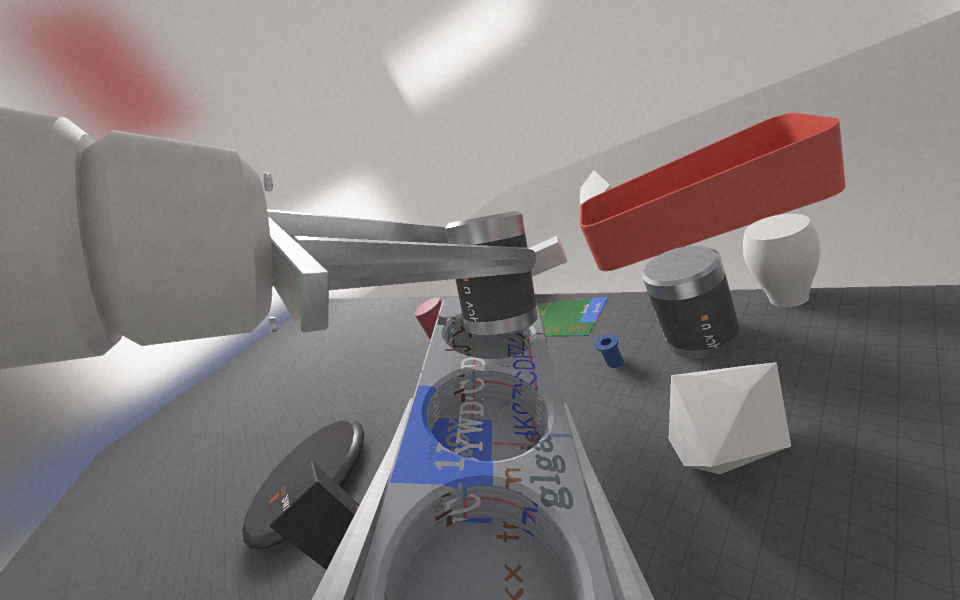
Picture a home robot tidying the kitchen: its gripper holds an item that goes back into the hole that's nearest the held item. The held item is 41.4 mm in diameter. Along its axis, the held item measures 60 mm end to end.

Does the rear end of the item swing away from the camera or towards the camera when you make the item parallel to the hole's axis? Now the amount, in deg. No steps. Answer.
13° towards

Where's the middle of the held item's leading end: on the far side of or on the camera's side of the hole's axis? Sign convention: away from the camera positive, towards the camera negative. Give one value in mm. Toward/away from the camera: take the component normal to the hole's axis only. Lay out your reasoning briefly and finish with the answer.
Leading end at (501, 324), hole at (488, 330)
Gap along the axis ≈ 6.2 mm
Pushed straight in, it lands at (501, 334)
Its miss has a component of 3.0 px towards the camera
Scale that way ≈ 0.91 px/mm
Offset = 3.0 / 0.91 = 3.3 mm
=> -3.3

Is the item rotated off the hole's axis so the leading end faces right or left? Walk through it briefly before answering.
Leading end at (501, 324)
50 mm back along its center line: (486, 236)
If it were straight, that would be at (505, 238)
The difference has a component of 19.8 px left
At about 1.93 px/mm, that's 19.8 / 1.93 = 10.3 mm
Its rear end leans asin(10.3 / 50) = 12° that way, so its leading end points right
=> Right

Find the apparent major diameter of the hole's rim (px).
88

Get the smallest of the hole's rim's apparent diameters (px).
46

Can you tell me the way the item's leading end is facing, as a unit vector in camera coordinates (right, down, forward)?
[0.18, 0.96, 0.21]

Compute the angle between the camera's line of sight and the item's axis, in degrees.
73

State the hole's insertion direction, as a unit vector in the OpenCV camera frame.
[-0.01, 0.90, 0.43]
